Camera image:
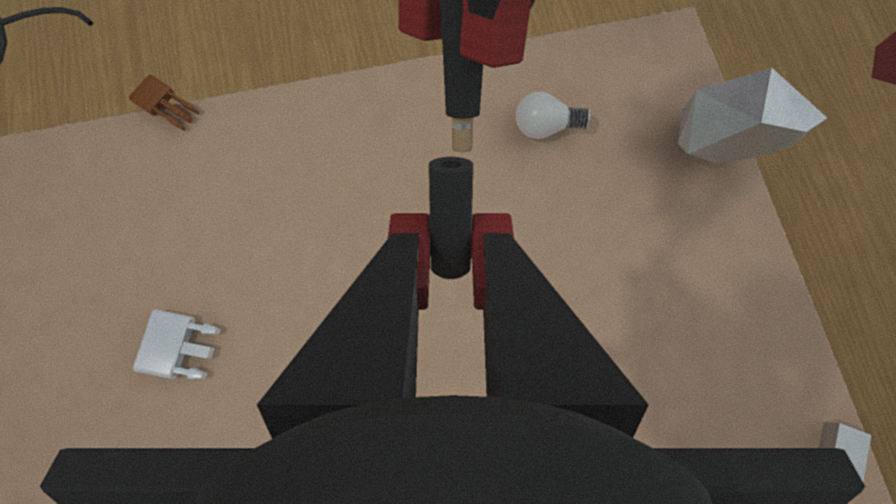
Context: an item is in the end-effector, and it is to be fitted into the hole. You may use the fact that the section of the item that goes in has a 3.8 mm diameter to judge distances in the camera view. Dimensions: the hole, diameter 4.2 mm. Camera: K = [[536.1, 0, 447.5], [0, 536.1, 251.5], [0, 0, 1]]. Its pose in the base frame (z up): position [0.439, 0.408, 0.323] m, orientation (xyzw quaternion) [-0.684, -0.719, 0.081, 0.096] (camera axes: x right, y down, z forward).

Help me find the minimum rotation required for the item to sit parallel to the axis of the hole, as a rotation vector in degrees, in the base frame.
[0, 0, 0]

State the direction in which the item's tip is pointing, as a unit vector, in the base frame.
[0.72, 0.05, -0.70]

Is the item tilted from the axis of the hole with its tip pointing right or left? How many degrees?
0.1° right

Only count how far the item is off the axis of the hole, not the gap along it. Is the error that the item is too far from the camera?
No

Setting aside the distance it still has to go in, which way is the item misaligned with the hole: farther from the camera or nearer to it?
Nearer

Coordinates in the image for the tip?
x=462, y=149

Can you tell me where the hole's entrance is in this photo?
x=451, y=164

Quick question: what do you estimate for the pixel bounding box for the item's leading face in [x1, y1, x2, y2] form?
[452, 145, 472, 152]

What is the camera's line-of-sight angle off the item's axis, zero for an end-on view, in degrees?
71.1

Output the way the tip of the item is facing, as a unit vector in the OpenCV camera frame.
[0.00, 0.87, 0.50]

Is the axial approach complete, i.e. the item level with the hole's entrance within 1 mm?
No

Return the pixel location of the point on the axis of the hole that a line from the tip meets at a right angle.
x=451, y=146

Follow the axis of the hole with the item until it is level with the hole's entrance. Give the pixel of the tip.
x=462, y=167

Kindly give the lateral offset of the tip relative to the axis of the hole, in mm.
2.6
